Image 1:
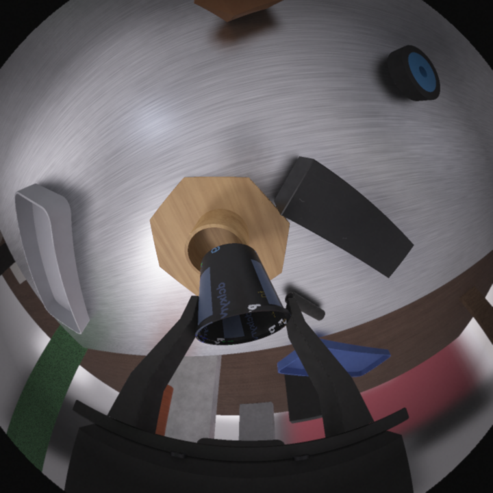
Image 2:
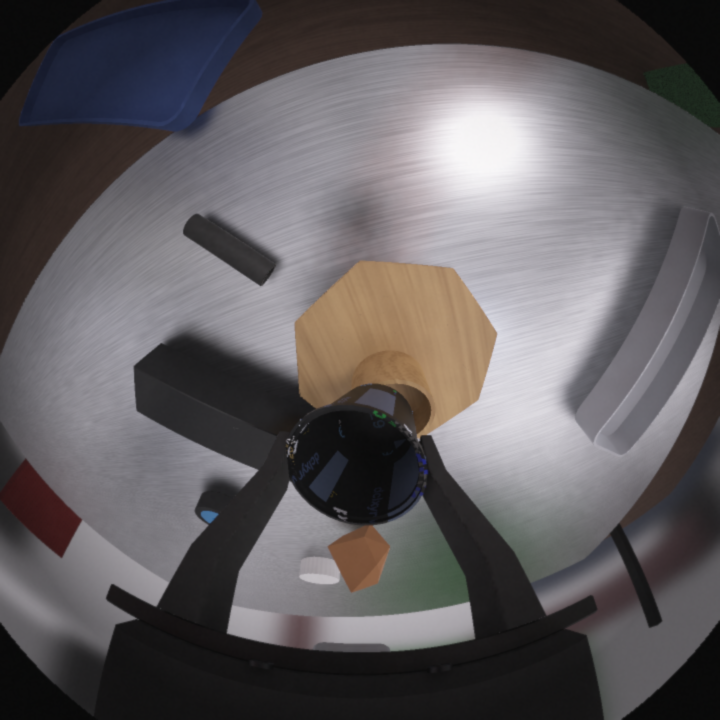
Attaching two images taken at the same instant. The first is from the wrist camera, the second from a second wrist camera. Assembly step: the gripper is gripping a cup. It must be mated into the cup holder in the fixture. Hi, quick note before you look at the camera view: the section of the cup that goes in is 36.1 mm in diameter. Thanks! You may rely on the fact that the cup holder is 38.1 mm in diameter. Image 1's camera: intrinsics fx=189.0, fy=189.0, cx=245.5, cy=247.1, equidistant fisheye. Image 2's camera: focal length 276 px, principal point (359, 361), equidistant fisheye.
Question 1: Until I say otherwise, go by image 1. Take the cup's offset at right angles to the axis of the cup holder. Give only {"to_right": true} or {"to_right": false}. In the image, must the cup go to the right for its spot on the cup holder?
{"to_right": false}
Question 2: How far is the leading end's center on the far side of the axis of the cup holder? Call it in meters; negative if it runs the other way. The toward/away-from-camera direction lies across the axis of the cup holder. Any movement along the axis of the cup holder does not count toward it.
+0.001
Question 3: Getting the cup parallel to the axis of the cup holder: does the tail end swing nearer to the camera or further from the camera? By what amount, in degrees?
nearer, 14°
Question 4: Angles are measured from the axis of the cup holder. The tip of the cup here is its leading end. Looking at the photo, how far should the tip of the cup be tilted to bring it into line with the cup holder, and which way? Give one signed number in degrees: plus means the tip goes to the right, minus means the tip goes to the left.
16°
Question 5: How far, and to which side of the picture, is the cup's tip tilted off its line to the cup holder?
16° to the left
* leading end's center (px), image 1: (230, 264)
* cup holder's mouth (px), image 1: (216, 254)
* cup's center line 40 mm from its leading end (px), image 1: (242, 324)
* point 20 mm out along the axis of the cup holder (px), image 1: (211, 273)
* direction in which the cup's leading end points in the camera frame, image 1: [-0.21, -0.71, 0.67]
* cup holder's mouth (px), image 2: (393, 415)
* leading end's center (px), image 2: (374, 420)
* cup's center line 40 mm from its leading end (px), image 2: (354, 467)
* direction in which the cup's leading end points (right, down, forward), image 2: [0.22, -0.20, 0.96]
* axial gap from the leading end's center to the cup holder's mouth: 0.007 m
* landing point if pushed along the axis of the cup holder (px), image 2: (374, 411)
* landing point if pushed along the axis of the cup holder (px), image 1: (230, 258)
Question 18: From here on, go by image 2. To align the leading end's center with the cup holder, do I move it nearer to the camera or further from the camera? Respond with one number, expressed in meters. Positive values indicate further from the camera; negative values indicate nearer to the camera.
+0.004
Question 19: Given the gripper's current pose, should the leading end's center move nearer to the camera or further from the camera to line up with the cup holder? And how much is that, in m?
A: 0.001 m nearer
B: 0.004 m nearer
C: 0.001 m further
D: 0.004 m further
D
